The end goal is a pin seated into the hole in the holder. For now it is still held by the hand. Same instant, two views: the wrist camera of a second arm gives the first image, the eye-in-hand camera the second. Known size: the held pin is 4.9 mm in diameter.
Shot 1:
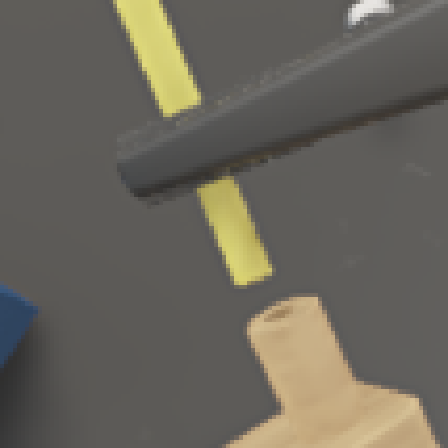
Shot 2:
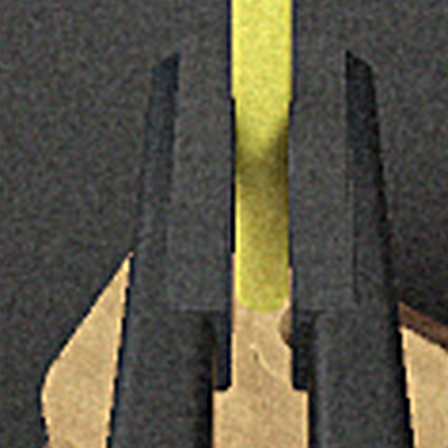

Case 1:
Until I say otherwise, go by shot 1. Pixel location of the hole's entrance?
(281, 313)
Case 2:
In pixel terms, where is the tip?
(255, 278)
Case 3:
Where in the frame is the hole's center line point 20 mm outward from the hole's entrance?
(220, 179)
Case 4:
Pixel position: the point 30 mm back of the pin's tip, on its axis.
(163, 62)
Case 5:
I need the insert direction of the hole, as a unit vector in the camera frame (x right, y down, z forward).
[0.40, 0.86, 0.31]
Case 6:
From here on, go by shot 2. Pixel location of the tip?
(262, 291)
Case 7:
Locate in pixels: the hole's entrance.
(307, 326)
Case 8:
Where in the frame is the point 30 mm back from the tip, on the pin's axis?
(262, 33)
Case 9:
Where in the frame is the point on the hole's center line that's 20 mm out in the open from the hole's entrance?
(287, 173)
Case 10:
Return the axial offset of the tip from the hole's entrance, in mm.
7 mm
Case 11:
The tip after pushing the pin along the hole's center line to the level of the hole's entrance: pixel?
(269, 340)
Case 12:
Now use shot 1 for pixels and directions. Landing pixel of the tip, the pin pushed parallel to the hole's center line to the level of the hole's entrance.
(275, 323)
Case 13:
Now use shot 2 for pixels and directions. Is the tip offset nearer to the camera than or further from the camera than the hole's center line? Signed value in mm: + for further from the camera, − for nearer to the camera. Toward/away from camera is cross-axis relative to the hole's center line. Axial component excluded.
-1
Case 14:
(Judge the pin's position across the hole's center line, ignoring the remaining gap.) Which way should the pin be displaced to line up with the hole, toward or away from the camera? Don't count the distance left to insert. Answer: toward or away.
away
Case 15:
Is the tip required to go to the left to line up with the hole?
no
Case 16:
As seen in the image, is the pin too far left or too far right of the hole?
Too far left
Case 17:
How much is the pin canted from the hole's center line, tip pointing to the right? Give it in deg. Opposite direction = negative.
-6
